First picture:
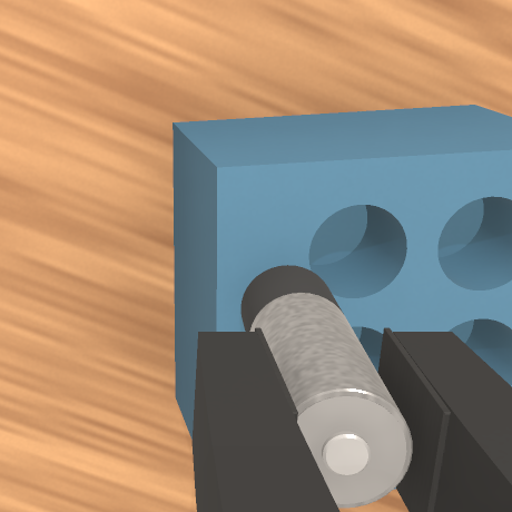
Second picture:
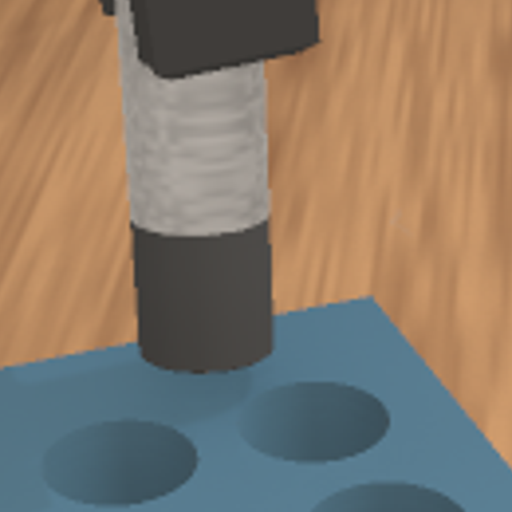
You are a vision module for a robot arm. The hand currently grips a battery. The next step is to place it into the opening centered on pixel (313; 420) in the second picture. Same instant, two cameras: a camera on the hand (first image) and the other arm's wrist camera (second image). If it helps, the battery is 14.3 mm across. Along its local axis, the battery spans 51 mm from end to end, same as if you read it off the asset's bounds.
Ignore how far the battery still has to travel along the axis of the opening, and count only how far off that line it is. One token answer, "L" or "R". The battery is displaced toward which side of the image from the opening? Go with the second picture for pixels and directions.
L
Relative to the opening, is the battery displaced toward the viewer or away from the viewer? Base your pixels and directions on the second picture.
Away from the viewer
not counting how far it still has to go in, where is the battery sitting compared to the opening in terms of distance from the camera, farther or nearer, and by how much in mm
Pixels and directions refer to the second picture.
farther, 9.4 mm
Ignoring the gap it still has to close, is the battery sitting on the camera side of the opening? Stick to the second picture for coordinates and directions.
No
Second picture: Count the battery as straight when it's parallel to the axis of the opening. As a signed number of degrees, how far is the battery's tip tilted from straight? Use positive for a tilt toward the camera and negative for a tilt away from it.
+9.5°
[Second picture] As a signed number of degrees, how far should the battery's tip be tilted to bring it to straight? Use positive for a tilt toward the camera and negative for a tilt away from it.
-9.5°
